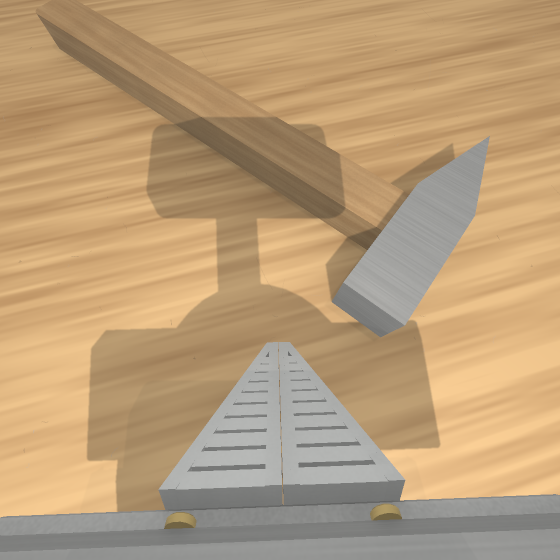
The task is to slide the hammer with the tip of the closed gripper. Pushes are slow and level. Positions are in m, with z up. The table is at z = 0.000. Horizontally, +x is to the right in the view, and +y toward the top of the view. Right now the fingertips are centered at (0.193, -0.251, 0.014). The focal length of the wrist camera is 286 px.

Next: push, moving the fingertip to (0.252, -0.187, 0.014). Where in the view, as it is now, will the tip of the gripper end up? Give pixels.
(409, 201)

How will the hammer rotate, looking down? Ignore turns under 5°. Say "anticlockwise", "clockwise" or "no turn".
anticlockwise
